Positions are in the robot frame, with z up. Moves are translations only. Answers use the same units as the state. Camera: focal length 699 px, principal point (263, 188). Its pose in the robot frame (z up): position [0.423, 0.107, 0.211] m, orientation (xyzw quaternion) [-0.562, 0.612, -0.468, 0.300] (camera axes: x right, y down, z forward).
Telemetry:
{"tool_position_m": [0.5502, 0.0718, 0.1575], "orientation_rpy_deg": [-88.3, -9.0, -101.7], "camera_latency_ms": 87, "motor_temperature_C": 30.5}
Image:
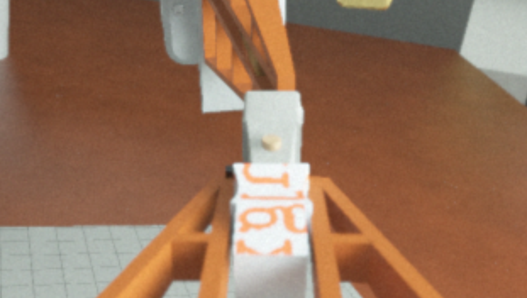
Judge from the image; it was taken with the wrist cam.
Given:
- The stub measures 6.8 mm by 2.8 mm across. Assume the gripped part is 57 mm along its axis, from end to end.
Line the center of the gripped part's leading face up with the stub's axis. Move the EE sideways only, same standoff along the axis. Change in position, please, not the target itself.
[-0.0001, -0.0063, 0.0010]
